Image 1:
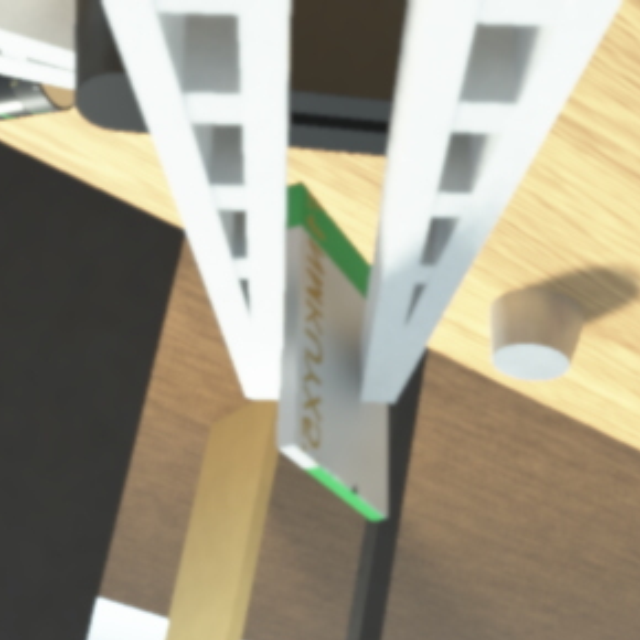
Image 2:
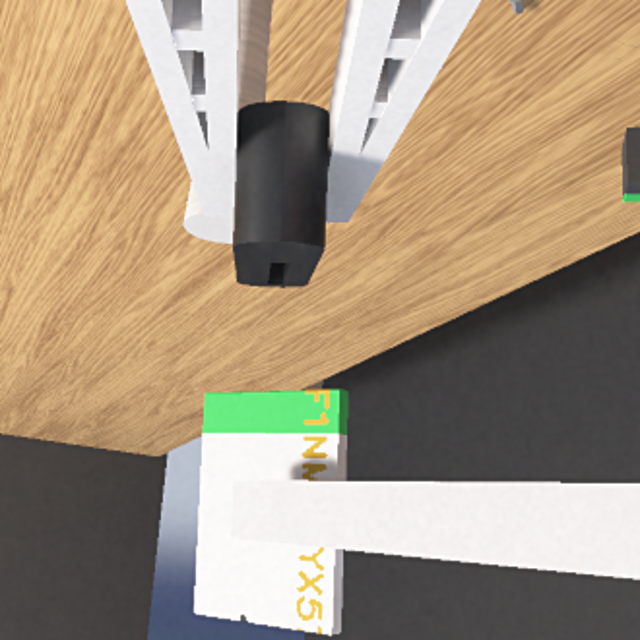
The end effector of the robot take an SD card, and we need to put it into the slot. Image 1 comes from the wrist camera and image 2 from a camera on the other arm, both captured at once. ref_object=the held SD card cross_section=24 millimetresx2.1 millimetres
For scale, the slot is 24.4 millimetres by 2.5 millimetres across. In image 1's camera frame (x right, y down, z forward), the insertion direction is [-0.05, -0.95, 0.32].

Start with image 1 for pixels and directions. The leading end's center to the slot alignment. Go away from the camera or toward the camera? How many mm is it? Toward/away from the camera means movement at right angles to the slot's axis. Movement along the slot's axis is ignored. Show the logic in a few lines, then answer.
Image 1: leading end at (339, 237), slot at (317, 120)
Image 2: leading end at (273, 391), slot at (277, 274)
Let g be the gap along the axis, d the offset away from image 1's camera, and s the offset to the right in image 1
s ≈ 1.8 mm
In image 1 it looks 13.3 mm out along the axis: 0.79 g + 0.61 d = 13.3
In image 2 it looks 0.0 mm across the axis (right is positive): -0.97 d + 0.25 s = 0.0
Solving: g = 16.5 mm, d = 0.5 mm
Answer: Toward, 0.5 mm
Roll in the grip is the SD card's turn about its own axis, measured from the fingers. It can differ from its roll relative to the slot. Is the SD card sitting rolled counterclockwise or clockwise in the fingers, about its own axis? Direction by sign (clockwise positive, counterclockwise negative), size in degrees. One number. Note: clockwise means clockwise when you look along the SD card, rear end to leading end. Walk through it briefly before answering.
Across its leading end, its midline runs from (332, 239) to (347, 235)
Square in the fingers, that would run from (331, 236) to (348, 237)
So it's rolled about 28° counterclockwise
Answer: -28
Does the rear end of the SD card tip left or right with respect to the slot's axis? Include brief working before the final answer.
Leading end at (339, 237)
30 mm back along its center line: (336, 469)
If it were straight, that would be at (356, 470)
The difference has a component of 20.1 px left
At about 8.98 px/mm, that's 20.1 / 8.98 = 2.2 mm
Its rear end leans asin(2.2 / 30) = 4° that way, so its leading end points right
Answer: Left
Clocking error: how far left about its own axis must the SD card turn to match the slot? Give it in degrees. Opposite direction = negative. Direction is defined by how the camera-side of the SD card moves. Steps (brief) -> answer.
Across its leading end, its midline runs from (332, 239) to (347, 235)
Matched to the slot, that would run from (337, 241) to (342, 232)
So it's rolled about 51° right
Answer: 51
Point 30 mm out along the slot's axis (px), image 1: (331, 337)
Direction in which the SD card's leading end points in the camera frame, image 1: [0.03, -0.94, 0.33]
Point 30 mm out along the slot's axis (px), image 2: (269, 489)
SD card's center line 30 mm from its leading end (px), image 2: (264, 608)
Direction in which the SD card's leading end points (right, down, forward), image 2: [0.04, -0.99, 0.13]
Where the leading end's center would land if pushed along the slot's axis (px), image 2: (277, 276)
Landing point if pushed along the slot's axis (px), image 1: (331, 122)
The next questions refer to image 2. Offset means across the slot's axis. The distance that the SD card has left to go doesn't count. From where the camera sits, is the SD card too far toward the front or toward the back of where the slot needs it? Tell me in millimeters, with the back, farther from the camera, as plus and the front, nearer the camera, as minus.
+1.9 mm
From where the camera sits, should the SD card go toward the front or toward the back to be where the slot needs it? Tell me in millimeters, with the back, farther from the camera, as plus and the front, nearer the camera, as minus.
-1.9 mm
